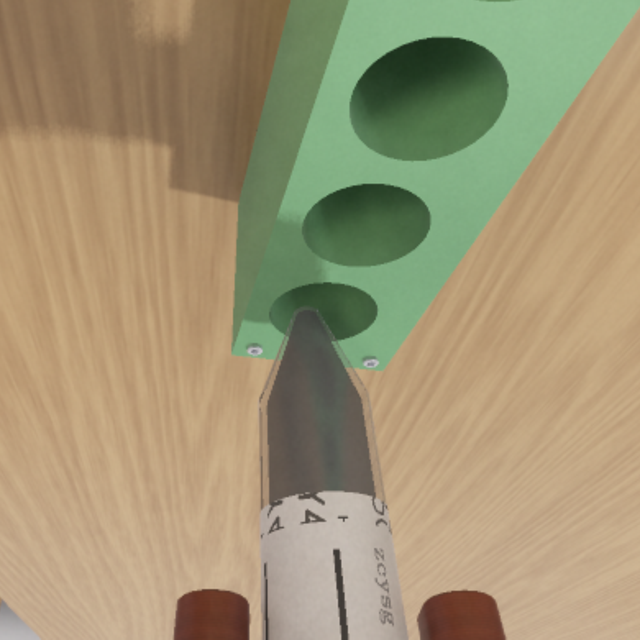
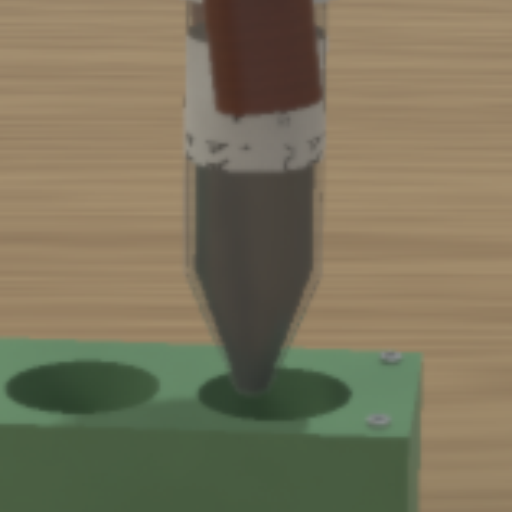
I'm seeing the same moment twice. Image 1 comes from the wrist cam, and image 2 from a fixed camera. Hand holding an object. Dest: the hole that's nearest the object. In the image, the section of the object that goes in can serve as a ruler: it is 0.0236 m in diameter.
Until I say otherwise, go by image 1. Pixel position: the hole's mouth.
(323, 314)
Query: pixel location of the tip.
(306, 313)
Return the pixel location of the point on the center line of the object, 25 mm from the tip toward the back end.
(315, 419)
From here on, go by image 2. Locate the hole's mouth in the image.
(274, 393)
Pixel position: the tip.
(252, 390)
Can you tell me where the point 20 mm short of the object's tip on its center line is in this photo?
(253, 279)
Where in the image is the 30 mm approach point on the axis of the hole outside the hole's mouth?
(277, 229)
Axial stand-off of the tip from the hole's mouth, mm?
2.4 mm
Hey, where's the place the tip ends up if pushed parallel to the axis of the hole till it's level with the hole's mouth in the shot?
(252, 403)
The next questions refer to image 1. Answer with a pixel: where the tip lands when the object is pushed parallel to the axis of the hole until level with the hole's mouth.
(305, 304)
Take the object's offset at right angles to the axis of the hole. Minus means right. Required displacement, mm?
-4.1 mm
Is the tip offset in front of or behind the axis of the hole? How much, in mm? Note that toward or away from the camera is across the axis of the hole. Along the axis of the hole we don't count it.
in front, 4.8 mm
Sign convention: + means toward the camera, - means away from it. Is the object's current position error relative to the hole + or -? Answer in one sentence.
The error is +.
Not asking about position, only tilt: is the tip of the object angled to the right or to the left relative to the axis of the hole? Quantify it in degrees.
left, 1°
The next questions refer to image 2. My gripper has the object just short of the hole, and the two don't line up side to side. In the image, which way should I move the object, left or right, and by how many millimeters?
Right, 3.9 mm
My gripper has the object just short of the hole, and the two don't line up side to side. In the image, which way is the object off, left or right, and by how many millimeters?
Left, 3.9 mm
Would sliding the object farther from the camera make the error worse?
No
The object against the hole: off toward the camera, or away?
toward the camera
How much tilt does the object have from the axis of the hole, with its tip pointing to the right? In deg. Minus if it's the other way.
0
